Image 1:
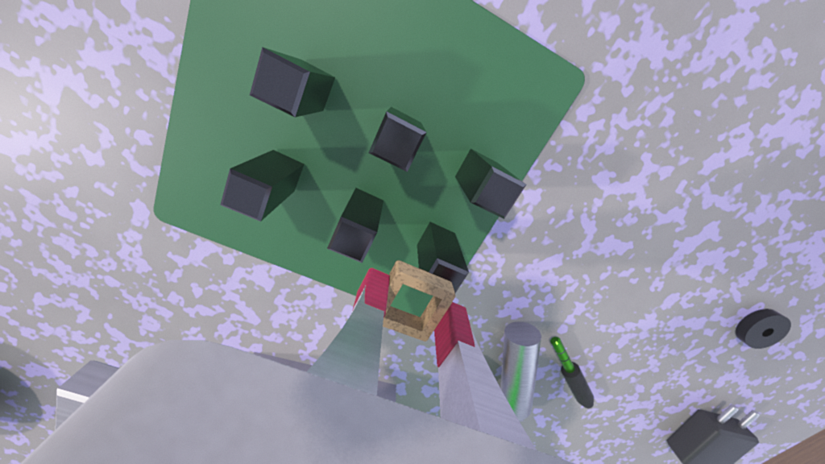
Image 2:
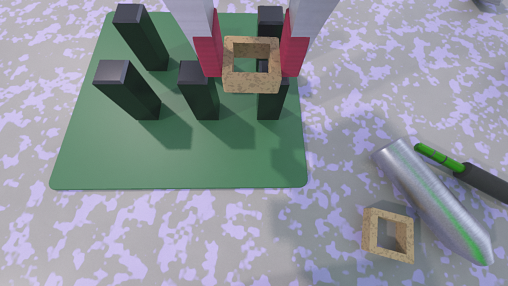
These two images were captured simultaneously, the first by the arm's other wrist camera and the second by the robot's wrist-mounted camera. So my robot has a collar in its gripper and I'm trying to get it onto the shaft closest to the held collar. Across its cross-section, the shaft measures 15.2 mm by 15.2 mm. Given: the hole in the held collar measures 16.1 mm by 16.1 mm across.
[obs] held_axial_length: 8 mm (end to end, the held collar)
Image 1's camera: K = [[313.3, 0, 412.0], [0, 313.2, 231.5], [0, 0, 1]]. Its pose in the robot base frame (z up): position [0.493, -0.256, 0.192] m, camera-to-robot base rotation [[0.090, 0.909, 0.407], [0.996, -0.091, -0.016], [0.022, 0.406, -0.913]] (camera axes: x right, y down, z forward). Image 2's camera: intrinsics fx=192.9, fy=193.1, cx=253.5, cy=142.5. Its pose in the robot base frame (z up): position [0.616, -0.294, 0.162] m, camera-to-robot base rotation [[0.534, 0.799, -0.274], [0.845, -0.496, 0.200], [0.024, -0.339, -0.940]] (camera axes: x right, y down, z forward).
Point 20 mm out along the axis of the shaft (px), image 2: (280, 37)
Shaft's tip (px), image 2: (274, 70)
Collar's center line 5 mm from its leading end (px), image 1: (412, 302)
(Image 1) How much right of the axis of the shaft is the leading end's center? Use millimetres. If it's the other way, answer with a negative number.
-14.0
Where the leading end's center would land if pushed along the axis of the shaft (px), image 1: (411, 283)
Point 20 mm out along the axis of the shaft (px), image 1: (451, 312)
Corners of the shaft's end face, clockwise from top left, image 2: (261, 60), (285, 61), (287, 81), (262, 81)
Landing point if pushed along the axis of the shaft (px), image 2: (251, 82)
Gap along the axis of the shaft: 8.0 mm
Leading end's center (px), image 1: (411, 295)
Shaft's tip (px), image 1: (444, 281)
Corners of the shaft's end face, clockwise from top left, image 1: (438, 263), (465, 275), (450, 298), (424, 287)
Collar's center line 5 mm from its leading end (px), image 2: (251, 63)
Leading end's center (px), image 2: (251, 71)
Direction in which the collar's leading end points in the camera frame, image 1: [-0.06, -0.39, 0.92]
